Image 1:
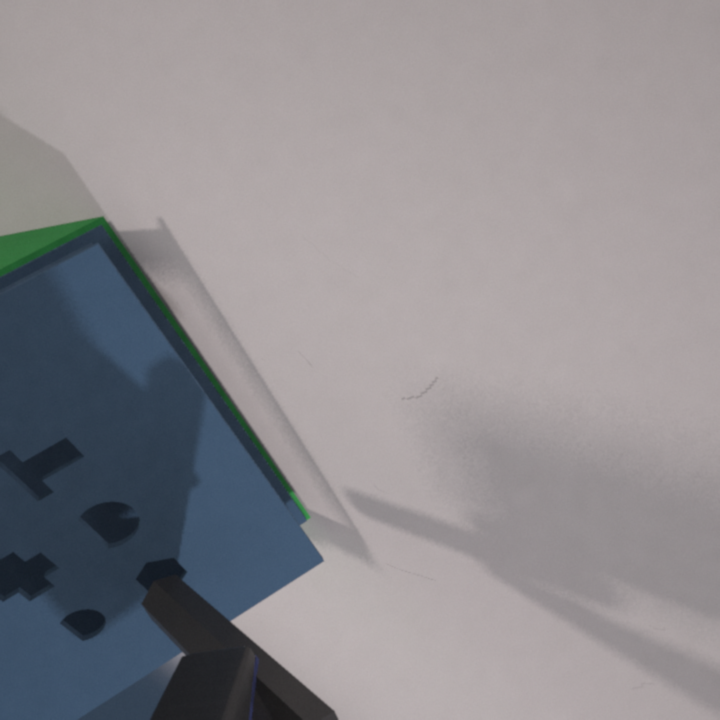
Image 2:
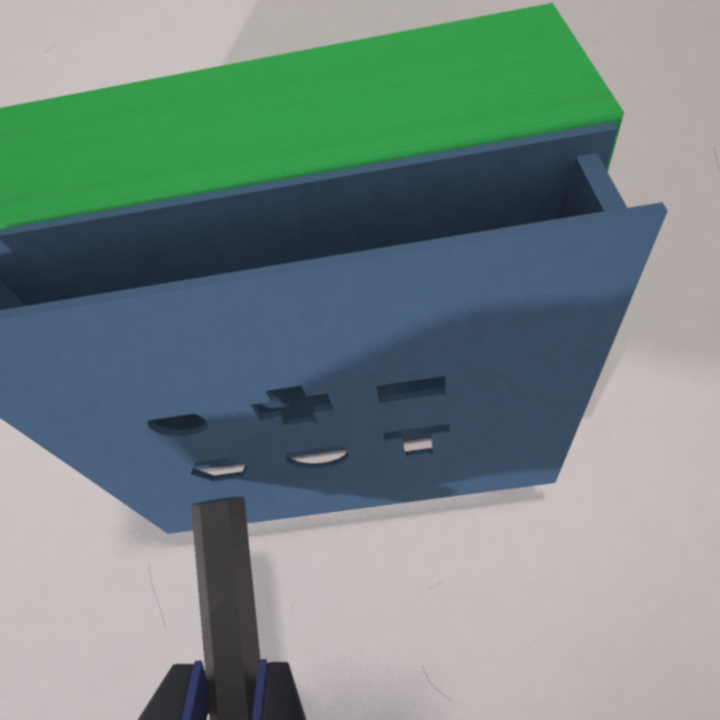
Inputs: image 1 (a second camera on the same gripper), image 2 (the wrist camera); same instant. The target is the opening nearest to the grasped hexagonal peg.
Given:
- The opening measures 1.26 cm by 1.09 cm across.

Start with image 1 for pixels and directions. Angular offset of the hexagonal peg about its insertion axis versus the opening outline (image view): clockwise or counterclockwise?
clockwise
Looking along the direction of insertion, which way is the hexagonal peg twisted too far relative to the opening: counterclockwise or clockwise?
clockwise
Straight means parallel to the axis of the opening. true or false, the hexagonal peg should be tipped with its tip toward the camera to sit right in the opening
true
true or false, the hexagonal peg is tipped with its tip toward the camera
false
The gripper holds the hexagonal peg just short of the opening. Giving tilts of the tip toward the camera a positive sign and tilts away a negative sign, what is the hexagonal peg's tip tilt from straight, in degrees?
-14°
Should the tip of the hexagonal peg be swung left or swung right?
It should be swung right.
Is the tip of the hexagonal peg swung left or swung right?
It's swung left.
